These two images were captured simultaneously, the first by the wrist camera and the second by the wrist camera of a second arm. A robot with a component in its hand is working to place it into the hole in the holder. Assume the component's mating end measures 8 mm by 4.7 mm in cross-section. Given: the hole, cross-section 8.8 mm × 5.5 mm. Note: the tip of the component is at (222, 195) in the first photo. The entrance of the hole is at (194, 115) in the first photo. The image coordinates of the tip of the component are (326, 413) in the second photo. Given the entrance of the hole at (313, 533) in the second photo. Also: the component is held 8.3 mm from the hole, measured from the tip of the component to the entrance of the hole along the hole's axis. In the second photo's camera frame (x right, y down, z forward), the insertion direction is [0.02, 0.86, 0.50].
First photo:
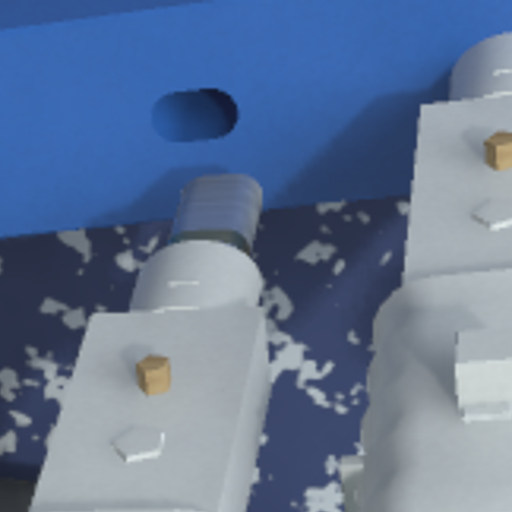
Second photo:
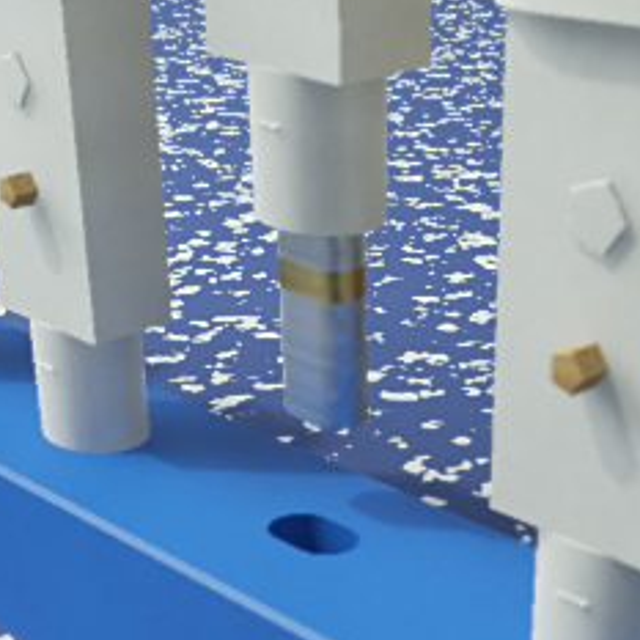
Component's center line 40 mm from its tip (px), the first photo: (161, 428)
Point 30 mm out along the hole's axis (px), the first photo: (155, 279)
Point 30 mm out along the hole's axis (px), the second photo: (302, 159)
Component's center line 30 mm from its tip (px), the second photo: (315, 27)
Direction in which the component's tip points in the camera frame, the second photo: [0.02, 0.85, 0.53]
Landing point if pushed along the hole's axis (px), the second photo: (328, 506)
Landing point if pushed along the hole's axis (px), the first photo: (231, 152)
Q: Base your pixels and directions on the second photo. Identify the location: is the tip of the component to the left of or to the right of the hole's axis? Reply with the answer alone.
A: Right
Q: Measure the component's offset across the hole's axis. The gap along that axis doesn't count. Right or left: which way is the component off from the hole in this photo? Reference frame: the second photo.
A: It's off to the right.
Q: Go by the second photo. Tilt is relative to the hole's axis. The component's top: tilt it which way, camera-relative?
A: Away from the camera.
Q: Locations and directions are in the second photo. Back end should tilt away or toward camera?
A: away
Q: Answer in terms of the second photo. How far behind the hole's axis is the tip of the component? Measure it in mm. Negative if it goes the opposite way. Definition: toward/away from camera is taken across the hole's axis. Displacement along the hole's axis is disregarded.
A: 5.3
